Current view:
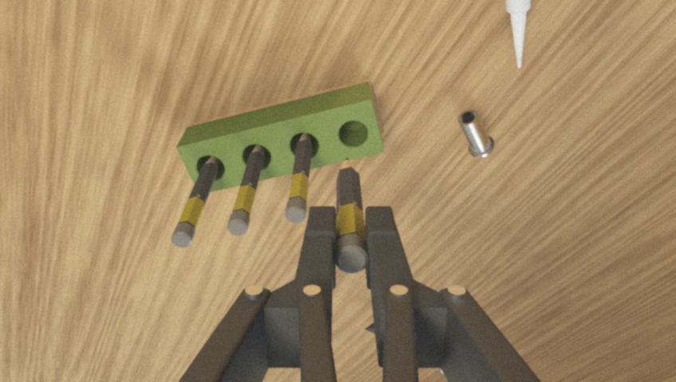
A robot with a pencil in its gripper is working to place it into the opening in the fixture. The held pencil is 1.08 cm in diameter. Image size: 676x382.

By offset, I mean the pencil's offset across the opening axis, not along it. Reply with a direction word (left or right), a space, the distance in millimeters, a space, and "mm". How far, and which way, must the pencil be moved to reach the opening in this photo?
right 4 mm

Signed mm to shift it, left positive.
-4 mm

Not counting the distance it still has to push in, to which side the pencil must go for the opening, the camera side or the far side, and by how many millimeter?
To the far side, 21 mm.

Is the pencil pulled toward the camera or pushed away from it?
pulled

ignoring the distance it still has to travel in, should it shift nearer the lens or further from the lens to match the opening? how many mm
further from the lens, 21 mm

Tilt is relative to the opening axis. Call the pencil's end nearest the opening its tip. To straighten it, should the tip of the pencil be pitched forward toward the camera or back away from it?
The tip should be pitched forward toward the camera.

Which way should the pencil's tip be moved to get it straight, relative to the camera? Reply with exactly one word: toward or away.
toward
